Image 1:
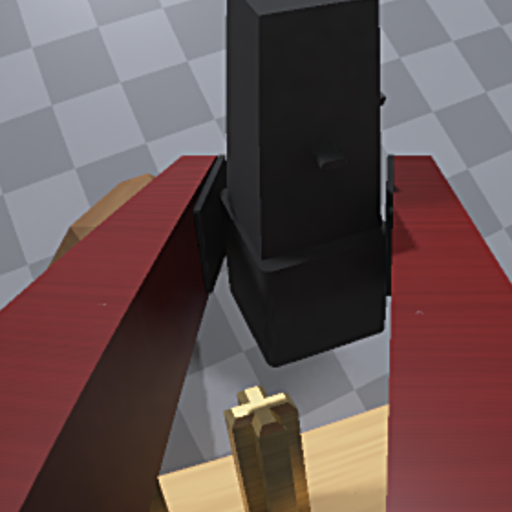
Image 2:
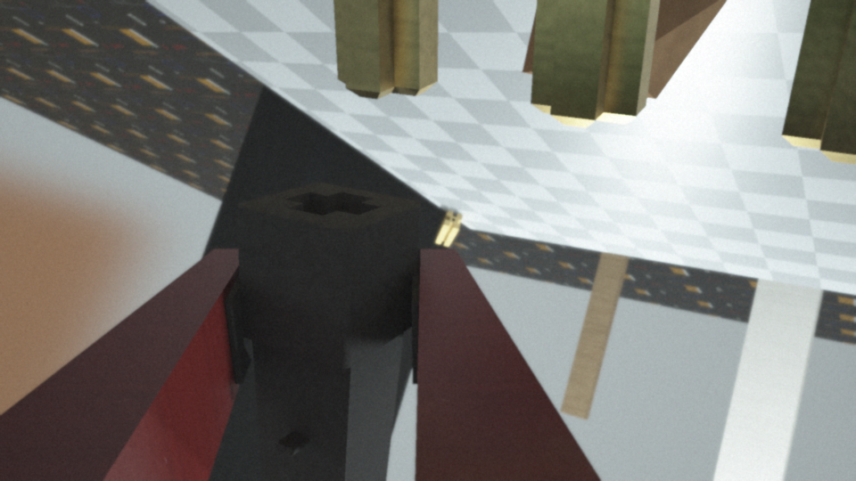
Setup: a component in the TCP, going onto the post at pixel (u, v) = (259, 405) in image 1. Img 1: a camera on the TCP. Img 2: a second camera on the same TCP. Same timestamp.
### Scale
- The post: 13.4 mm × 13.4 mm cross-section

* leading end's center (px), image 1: [305, 308]
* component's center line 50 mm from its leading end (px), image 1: [301, 58]
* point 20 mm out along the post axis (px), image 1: [247, 324]
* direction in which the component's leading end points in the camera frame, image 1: [-0.06, 0.83, 0.55]
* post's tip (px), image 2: [387, 89]
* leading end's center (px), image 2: [332, 203]
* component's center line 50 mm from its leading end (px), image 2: [326, 467]
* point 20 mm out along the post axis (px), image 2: [390, 216]
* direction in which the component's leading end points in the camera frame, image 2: [0.06, -0.95, -0.29]
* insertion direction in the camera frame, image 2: [0.00, -0.90, -0.43]
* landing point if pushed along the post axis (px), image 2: [325, 81]
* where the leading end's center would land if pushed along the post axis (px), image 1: [312, 388]

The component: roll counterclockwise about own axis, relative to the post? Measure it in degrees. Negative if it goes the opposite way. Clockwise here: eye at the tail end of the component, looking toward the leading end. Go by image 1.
1.3

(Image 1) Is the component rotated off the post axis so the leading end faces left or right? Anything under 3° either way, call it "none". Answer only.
none

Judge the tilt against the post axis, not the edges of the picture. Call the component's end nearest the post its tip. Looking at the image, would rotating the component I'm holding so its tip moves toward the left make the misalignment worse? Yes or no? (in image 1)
Yes

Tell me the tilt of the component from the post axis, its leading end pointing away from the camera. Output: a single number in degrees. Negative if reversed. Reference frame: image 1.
8.8

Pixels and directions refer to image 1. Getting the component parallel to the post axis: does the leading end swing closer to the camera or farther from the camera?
closer

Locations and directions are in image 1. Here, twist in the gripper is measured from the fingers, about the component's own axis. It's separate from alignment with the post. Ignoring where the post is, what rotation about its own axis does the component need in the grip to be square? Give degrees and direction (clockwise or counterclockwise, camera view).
28.4° clockwise

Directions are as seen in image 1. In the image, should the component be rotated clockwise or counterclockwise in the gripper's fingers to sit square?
clockwise

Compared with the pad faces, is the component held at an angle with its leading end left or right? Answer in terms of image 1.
left

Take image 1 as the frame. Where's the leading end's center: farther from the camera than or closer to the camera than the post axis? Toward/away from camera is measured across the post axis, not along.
farther

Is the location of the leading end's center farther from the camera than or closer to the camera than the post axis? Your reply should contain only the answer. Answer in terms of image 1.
farther

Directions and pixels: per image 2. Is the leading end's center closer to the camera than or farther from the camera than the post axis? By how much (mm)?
farther, 6.0 mm

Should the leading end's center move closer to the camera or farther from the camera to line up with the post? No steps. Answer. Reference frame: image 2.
closer
